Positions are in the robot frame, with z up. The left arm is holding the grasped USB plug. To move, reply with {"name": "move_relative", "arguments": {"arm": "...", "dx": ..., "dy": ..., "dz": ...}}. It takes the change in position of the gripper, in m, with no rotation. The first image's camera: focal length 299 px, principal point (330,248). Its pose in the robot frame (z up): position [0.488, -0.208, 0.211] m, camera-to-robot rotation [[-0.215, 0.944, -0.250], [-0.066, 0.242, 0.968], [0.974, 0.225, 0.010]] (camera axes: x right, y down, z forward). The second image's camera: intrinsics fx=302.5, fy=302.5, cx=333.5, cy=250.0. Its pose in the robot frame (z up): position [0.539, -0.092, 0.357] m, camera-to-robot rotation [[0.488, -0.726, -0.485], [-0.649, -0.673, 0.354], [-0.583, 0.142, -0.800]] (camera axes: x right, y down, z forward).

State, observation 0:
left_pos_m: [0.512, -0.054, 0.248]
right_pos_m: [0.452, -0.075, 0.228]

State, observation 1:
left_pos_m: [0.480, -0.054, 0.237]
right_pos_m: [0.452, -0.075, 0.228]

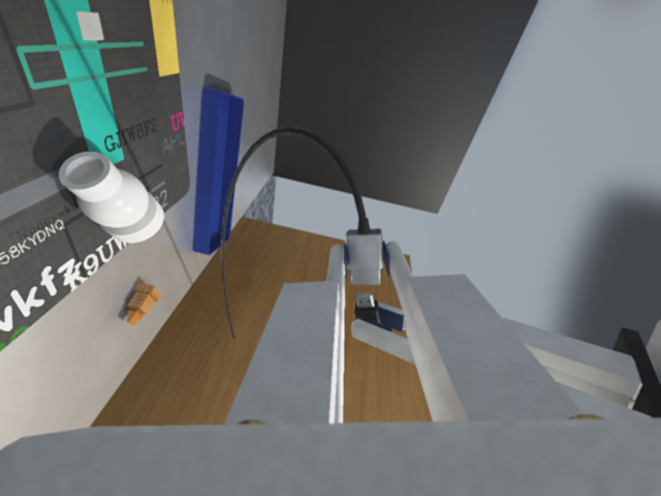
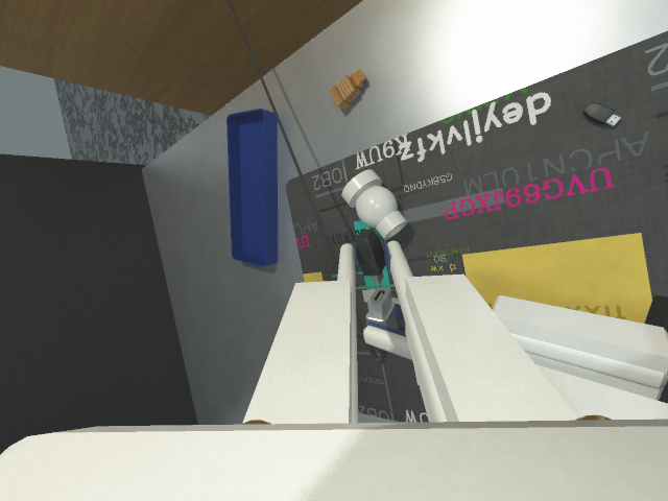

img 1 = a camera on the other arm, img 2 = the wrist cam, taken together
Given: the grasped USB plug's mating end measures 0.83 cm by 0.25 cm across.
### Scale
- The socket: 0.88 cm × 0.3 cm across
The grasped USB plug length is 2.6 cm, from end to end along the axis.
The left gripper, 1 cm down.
{"name": "move_relative", "arguments": {"arm": "left", "dx": 0.000, "dy": 0.000, "dz": -0.010}}
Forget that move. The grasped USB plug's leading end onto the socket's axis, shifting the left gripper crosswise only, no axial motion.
{"name": "move_relative", "arguments": {"arm": "left", "dx": 0.000, "dy": 0.000, "dz": 0.001}}
